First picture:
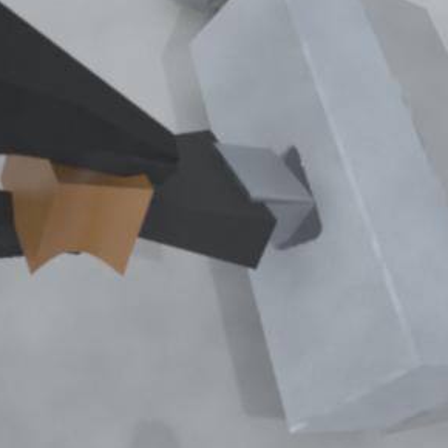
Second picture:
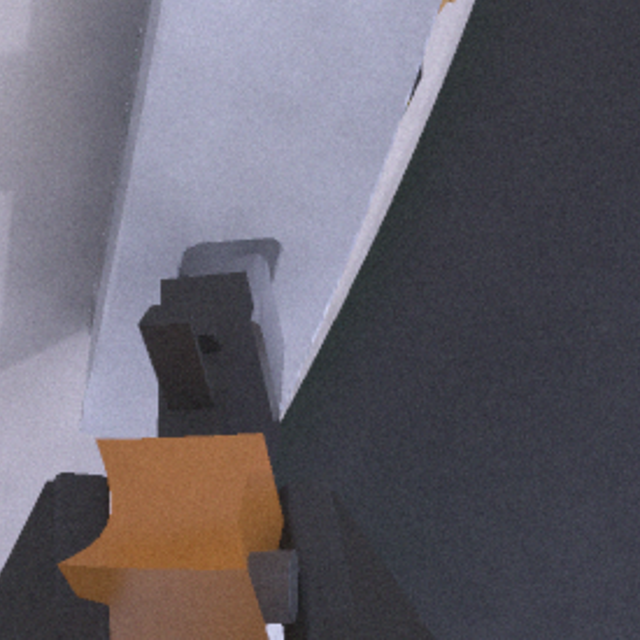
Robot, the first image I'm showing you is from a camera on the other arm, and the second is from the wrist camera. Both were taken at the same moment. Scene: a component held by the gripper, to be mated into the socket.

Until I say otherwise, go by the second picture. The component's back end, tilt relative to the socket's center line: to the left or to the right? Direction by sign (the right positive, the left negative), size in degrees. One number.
-8.1
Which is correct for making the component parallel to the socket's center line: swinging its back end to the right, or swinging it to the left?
Right
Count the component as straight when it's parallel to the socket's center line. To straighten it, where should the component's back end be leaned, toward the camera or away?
It should be leaned away from the camera.
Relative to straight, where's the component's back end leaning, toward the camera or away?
It's leaning toward the camera.
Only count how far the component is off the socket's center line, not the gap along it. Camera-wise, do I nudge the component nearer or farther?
nearer
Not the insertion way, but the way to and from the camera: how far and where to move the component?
1 mm closer to the camera
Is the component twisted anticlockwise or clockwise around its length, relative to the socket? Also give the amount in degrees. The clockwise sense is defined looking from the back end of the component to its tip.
24.2° anticlockwise
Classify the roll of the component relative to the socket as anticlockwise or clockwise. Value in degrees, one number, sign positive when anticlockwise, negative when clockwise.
24.2
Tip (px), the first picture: [281, 198]
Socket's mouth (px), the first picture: [286, 203]
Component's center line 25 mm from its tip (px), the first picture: [182, 191]
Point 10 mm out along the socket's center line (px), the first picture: [252, 197]
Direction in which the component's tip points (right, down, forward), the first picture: [0.87, 0.10, 0.48]
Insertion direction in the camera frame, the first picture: [0.80, 0.18, 0.58]
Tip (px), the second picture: [234, 306]
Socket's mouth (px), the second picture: [221, 289]
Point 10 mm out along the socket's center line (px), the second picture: [224, 331]
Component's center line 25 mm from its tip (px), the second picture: [217, 421]
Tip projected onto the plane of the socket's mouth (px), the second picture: [233, 293]
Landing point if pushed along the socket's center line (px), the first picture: [292, 200]
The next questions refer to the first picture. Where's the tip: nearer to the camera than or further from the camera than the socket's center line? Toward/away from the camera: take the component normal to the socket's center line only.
Nearer
